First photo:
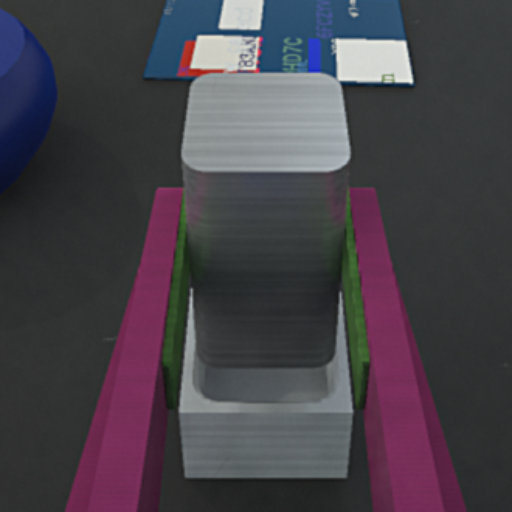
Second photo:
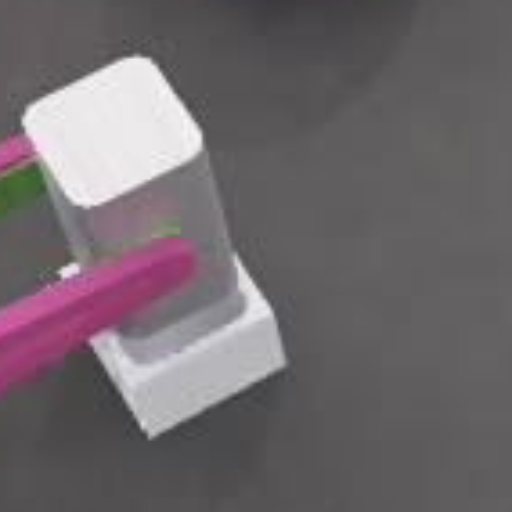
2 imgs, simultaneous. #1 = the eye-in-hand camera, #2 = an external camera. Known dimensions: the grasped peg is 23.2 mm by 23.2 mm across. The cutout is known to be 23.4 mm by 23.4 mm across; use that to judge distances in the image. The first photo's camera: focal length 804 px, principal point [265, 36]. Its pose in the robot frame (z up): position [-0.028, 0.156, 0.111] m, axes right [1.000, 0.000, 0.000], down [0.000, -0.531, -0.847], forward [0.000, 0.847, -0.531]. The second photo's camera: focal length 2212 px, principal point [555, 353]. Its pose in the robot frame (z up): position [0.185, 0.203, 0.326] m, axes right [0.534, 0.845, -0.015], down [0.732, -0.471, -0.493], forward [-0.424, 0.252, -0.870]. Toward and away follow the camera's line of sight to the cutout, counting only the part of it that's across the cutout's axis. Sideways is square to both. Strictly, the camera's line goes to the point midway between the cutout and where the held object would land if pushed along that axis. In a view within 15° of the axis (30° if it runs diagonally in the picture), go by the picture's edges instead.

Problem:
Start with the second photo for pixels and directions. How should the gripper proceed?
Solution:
It's lined up and straight, so push it straight in.

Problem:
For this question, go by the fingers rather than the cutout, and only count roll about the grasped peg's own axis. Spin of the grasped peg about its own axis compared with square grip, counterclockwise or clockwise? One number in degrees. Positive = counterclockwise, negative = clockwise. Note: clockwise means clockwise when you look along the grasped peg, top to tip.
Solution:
0
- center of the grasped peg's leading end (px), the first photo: [265, 309]
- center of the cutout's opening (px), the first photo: [265, 338]
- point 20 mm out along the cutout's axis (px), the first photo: [265, 260]
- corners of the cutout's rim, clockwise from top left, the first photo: [204, 286], [327, 286], [336, 398], [195, 398]
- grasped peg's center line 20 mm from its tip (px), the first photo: [265, 225]
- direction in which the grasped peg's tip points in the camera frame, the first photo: [0.00, 0.85, 0.53]
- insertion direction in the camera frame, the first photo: [0.00, 0.85, 0.53]
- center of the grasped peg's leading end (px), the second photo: [157, 268]
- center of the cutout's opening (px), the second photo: [165, 291]
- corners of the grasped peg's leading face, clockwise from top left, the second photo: [68, 251], [185, 192], [247, 285], [128, 347]
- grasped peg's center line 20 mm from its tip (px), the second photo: [136, 205]
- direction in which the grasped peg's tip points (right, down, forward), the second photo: [0.02, 0.49, 0.87]
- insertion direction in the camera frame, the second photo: [0.02, 0.49, 0.87]
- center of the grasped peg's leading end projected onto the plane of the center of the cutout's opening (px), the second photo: [165, 291]
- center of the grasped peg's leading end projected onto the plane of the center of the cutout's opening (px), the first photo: [265, 338]
